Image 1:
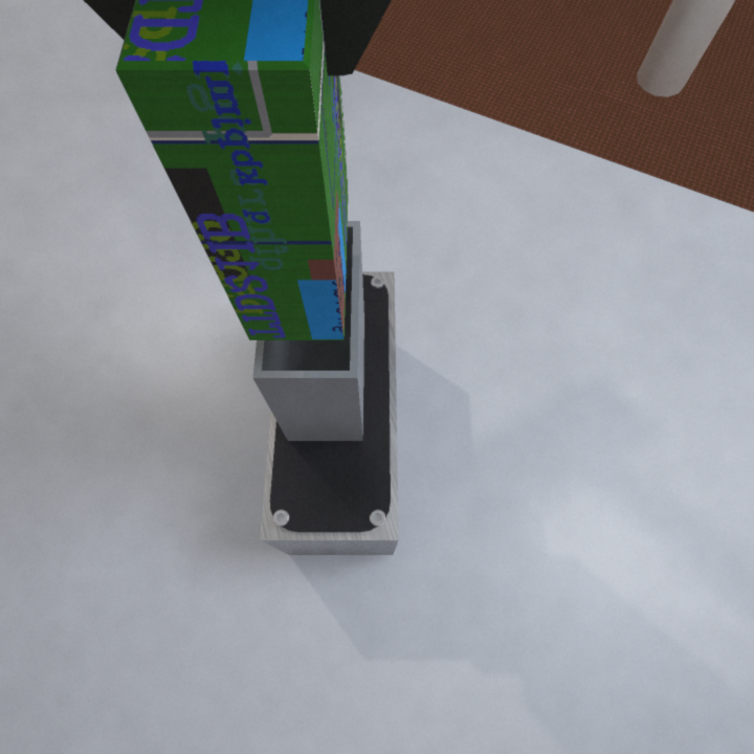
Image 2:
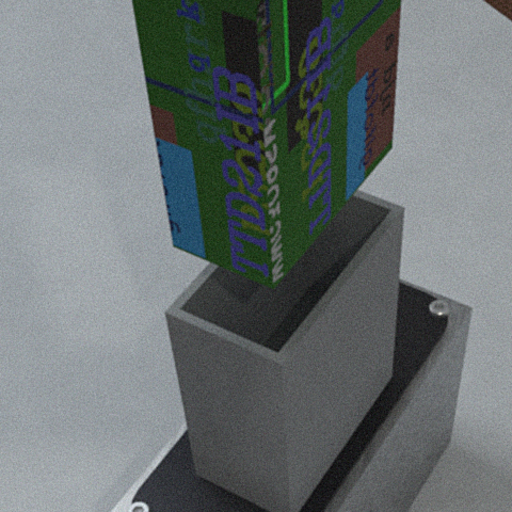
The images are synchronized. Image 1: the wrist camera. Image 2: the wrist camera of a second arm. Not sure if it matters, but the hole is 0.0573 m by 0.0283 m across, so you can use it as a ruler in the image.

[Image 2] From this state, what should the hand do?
It's lined up and straight, so slide it straight in.
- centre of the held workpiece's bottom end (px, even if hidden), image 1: (302, 260)
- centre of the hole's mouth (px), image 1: (310, 293)
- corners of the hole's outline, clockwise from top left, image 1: (275, 226), (353, 226), (349, 370), (261, 370)
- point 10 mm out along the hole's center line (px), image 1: (306, 277)
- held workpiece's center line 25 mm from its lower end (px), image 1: (290, 203)
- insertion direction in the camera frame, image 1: [0.00, 0.39, 0.92]
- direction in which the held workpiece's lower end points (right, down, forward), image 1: [0.00, 0.39, 0.92]
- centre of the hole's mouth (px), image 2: (289, 257)
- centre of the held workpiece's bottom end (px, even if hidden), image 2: (287, 197)
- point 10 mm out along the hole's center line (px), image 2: (288, 227)
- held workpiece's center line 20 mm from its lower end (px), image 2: (284, 128)
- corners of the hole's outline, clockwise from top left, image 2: (299, 175), (391, 209), (278, 353), (179, 309)
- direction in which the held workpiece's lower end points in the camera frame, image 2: [0.01, 0.60, 0.80]
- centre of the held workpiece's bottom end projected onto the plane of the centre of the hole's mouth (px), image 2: (290, 257)
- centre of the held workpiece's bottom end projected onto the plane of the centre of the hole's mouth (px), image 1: (310, 294)
